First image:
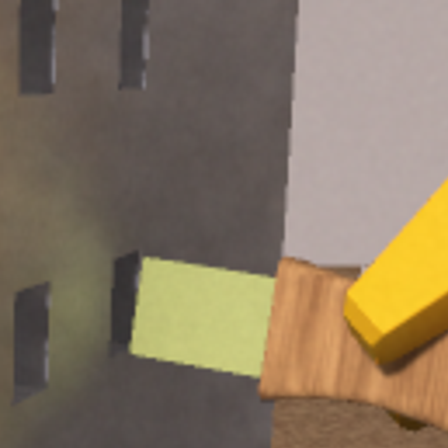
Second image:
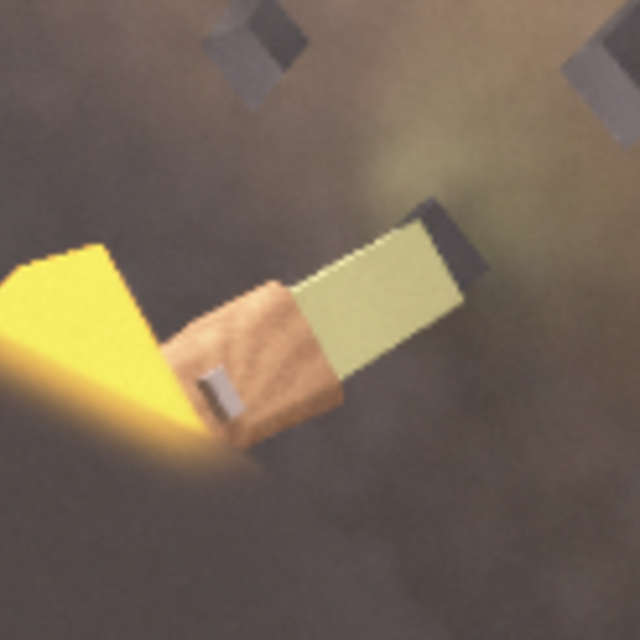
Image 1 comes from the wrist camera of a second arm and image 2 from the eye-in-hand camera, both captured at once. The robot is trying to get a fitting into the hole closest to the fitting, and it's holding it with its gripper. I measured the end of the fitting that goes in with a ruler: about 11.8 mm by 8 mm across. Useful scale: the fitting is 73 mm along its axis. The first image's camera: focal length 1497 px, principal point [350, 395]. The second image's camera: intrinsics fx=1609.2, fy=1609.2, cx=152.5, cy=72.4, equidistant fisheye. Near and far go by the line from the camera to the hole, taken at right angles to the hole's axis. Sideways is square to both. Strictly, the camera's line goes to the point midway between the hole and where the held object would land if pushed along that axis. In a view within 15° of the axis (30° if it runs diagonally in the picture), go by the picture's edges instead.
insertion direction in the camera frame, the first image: [-0.97, -0.13, 0.22]
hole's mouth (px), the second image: [426, 262]
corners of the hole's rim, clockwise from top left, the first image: [112, 259], [139, 250], [135, 345], [109, 358]
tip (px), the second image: [404, 277]
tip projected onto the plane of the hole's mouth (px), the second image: [426, 262]
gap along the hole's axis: 3 mm
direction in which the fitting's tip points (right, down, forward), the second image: [0.76, -0.33, 0.57]
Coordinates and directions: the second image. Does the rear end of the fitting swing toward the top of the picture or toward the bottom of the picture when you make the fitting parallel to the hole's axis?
down
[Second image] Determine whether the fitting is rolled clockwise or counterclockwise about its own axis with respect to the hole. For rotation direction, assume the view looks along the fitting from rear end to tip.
clockwise
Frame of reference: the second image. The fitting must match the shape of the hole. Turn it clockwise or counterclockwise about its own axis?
counterclockwise
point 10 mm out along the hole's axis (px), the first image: [200, 312]
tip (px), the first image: [149, 306]
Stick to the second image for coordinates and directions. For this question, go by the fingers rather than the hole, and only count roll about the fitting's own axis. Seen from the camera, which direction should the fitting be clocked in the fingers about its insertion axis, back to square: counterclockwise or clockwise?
clockwise
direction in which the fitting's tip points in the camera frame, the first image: [-0.95, -0.17, 0.27]
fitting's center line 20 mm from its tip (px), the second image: [240, 375]
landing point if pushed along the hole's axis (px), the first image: [124, 303]
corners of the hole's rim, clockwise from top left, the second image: [365, 256], [431, 193], [490, 268], [420, 327]
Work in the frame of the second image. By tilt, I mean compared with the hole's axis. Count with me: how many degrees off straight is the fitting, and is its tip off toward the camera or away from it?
2 degrees, toward the camera.
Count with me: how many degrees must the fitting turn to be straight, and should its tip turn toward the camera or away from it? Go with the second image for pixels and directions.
2 degrees, away from the camera.
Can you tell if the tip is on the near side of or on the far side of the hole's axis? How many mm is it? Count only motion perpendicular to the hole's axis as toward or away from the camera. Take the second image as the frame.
0 mm
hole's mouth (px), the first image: [124, 303]
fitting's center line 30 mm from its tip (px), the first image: [381, 345]
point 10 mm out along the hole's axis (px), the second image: [355, 311]
